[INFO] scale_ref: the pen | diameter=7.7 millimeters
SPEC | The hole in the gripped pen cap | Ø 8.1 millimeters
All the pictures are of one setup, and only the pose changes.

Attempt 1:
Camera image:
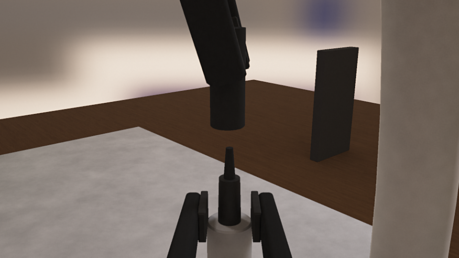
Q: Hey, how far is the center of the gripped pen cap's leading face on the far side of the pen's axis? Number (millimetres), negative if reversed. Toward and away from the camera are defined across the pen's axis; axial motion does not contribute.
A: -4.3
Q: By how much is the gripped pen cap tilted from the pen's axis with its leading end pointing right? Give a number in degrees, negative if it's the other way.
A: 0.0
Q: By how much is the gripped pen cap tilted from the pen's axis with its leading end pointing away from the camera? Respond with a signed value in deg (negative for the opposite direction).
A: 0.0

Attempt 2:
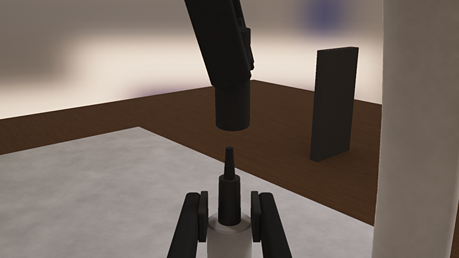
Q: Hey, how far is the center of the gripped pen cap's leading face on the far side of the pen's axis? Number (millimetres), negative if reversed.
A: -2.5
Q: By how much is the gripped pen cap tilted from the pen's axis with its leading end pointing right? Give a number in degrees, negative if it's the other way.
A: 0.6
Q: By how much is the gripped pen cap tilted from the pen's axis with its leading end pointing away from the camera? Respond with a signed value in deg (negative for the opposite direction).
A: 6.0

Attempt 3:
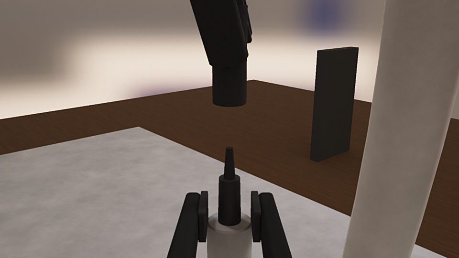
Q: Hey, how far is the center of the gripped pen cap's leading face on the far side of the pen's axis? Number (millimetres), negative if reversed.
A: 0.0
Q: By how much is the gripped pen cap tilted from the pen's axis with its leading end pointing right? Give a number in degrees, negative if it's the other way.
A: -0.1
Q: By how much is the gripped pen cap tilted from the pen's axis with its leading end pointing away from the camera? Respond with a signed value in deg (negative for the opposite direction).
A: 0.1

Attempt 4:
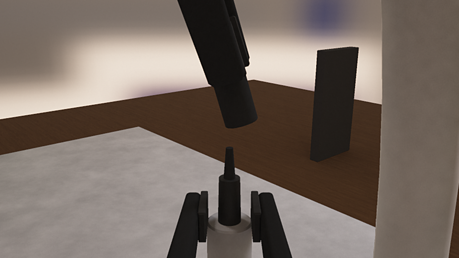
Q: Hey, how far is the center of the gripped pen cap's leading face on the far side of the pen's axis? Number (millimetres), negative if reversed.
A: -0.7
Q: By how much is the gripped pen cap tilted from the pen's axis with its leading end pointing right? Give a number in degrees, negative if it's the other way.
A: 16.1
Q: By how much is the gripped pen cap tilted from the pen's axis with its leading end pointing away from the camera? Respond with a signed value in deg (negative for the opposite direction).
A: -2.9

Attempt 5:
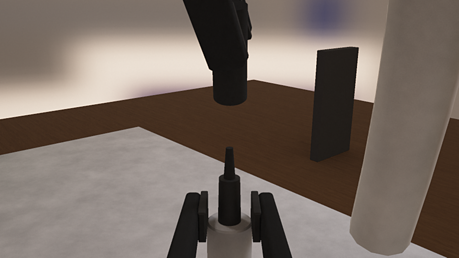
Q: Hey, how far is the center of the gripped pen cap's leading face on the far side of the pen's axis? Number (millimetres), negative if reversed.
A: 1.4
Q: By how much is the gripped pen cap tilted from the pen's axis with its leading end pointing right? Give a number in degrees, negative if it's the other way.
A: 0.8
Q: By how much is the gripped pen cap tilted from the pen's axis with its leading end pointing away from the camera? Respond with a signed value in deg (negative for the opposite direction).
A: 16.5

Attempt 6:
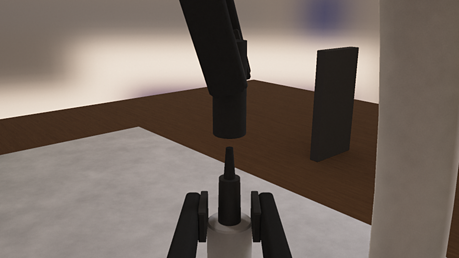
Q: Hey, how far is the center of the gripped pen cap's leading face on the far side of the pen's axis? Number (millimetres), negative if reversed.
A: 0.0
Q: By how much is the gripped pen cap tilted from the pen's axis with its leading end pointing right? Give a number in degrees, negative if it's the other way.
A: 0.0
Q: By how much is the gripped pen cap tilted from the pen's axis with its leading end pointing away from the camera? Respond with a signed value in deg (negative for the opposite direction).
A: 0.0

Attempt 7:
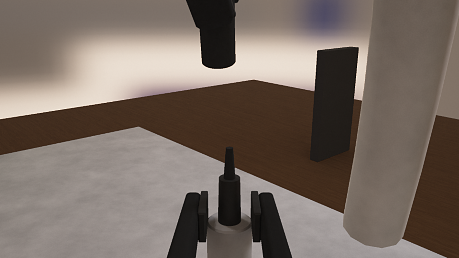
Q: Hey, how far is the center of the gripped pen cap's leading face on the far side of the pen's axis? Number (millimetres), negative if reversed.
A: 3.6
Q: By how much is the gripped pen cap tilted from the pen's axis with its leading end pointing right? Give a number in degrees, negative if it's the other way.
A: 1.6
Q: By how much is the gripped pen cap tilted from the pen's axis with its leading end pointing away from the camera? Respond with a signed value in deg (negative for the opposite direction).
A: 15.3
